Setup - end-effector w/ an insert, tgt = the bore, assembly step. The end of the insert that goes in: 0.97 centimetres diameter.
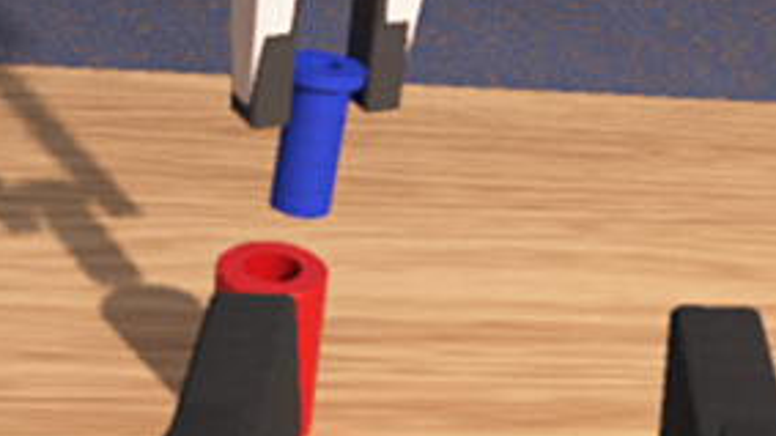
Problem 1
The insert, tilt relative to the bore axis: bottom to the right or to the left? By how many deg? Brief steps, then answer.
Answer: Bottom at (299, 206)
20 mm back along its center line: (319, 86)
If it were straight, that would be at (311, 89)
The difference has a component of 7.9 px to the right
At about 6.6 px/mm, that's 7.9 / 6.6 = 1.2 mm
Its tail end leans asin(1.2 / 20) = 3° that way, so its bottom points to the left
Answer: left, 3°
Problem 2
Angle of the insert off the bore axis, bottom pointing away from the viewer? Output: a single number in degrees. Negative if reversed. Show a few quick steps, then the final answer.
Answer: If it were straight, the insert would be seen about 62° from end-on
It's seen about 68° from end-on
Its tail end leans 68 - 62 = 6° away from the viewer, so its bottom points toward the viewer
Answer: -6
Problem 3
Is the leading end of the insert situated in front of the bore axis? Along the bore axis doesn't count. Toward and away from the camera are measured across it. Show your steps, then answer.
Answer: Bottom at (299, 206), bore at (272, 267)
Gap along the axis ≈ 14.8 mm
Pushed straight in, it lands at (291, 287)
Its miss has a component of 18.3 px toward the viewer
Scale that way ≈ 3.09 px/mm
Offset = 18.3 / 3.09 = 5.9 mm
Answer: yes
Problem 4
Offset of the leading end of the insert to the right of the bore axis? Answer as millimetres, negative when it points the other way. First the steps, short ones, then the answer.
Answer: Bottom at (299, 206), bore at (272, 267)
Gap along the axis ≈ 14.8 mm
Pushed straight in, it lands at (291, 287)
Its miss has a component of 20.5 px to the right
Scale that way ≈ 6.16 px/mm
Offset = 20.5 / 6.16 = 3.3 mm
Answer: 3.3
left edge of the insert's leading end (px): (268, 201)
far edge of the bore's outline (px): (274, 252)
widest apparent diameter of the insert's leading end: 62 px
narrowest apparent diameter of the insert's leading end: 23 px
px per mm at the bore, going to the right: 6.1
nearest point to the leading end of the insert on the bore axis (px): (280, 187)
